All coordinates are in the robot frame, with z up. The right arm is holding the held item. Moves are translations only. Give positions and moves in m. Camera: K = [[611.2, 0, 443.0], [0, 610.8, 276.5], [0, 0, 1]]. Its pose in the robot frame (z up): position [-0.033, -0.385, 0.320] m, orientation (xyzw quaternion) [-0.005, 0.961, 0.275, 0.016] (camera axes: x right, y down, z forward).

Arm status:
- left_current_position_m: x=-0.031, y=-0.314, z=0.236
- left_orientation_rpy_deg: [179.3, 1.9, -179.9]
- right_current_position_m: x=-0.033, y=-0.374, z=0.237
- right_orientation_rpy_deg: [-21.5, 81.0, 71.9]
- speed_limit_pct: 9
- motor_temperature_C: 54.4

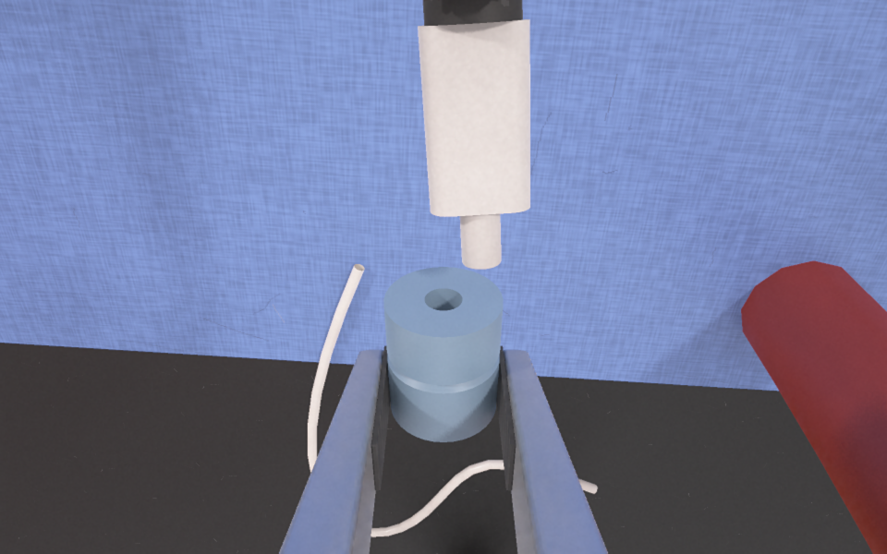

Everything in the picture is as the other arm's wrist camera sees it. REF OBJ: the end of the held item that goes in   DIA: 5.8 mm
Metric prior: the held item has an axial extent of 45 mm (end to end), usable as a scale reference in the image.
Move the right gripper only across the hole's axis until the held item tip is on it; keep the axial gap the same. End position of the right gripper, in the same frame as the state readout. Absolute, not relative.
x=-0.027, y=-0.374, z=0.235
